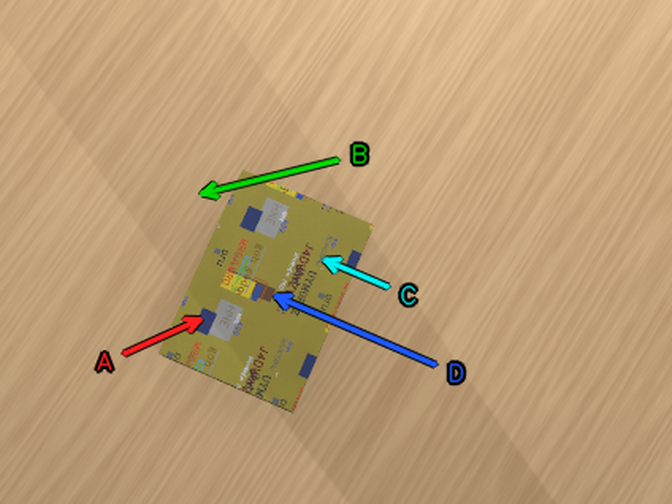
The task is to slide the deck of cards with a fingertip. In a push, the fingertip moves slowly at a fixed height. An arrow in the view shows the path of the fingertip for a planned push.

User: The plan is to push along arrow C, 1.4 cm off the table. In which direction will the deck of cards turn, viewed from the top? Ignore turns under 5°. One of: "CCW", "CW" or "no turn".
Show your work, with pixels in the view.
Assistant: The push goes from [387, 286] to [325, 260].
In the view, it goes mostly left.
The center of mass is at [267, 291].
The push's line passes above the center of mass.
Pushing left, above the center of mass, turns it counterclockwise.
Answer: CCW
